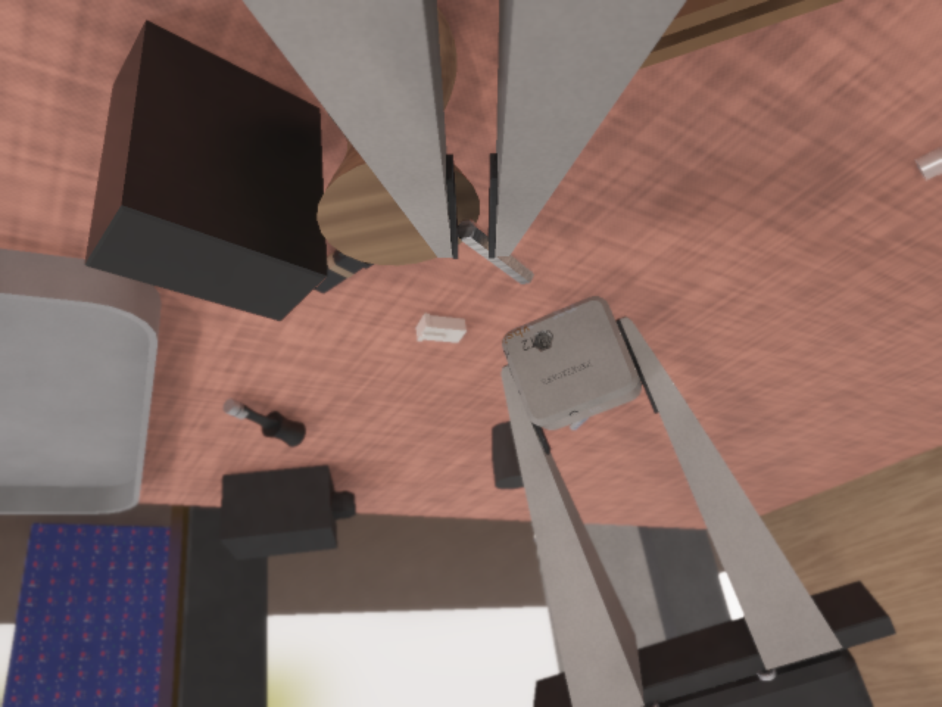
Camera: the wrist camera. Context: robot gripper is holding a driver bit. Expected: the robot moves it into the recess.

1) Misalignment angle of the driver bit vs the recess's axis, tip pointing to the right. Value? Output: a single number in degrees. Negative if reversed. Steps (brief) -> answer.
Tip at [525, 276]
30 mm back along its center line: [479, 239]
If it were straight, that would be at [494, 235]
The difference has a component of 15.2 px to the left
At about 4.77 px/mm, that's 15.2 / 4.77 = 3.2 mm
Its back end leans asin(3.2 / 30) = 6° that way, so its tip points to the right
Final answer: 6

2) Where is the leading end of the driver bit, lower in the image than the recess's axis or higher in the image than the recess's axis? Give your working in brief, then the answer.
Tip at [525, 276], recess at [542, 340]
Gap along the axis ≈ 27.8 mm
Pushed straight in, it lands at [547, 303]
Its miss has a component of 36.7 px toward the top of the picture
Scale that way ≈ 3.51 px/mm
Offset = 36.7 / 3.51 = 10.5 mm
Final answer: higher

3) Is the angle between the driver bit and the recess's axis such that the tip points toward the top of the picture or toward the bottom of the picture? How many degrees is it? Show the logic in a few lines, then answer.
Tip at [525, 276]
30 mm back along its center line: [479, 239]
If it were straight, that would be at [494, 235]
The difference has a component of 3.0 px toward the bottom of the picture
At about 4.7 px/mm, that's 3.0 / 4.7 = 0.6 mm
Its back end leans asin(0.6 / 30) = 1° that way, so its tip points toward the top of the picture
Final answer: 1° up

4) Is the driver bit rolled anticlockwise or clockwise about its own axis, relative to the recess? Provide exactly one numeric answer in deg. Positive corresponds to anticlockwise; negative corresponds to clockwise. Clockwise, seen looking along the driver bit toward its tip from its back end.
-17

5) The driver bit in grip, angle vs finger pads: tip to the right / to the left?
right

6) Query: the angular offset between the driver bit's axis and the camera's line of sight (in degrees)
24

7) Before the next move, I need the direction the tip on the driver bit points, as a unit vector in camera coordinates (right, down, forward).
[0.39, 0.15, 0.91]

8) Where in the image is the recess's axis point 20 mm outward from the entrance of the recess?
[527, 325]

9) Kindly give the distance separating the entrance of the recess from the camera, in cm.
19.9 cm
